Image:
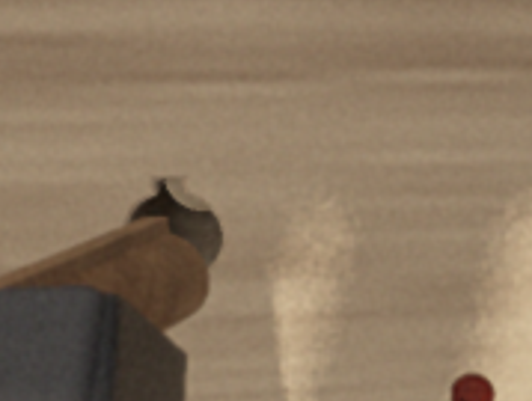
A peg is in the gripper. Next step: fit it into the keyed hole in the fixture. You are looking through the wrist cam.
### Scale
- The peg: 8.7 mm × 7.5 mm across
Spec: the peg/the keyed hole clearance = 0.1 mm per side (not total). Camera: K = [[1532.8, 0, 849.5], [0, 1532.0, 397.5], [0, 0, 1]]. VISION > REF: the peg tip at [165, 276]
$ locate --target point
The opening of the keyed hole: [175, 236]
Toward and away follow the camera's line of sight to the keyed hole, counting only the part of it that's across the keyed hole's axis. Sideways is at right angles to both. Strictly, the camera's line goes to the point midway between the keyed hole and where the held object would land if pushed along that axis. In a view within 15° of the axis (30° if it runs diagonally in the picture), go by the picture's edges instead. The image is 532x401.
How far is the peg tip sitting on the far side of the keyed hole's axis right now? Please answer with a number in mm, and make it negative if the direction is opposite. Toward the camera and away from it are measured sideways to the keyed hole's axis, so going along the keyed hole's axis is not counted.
0

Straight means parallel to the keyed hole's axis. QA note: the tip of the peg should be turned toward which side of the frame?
Left

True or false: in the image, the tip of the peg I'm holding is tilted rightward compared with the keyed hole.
True

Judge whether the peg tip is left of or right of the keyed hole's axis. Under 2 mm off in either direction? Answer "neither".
neither

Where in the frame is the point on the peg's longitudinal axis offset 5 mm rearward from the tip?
[139, 289]

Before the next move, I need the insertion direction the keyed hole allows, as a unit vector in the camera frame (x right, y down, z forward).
[-0.29, -0.33, 0.90]

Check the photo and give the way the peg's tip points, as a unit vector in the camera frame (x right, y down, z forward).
[-0.02, -0.29, 0.96]

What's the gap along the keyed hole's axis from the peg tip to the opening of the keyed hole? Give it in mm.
11 mm

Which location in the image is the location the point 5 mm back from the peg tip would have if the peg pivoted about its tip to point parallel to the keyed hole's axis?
[158, 292]

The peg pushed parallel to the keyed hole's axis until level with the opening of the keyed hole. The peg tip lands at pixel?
[179, 244]
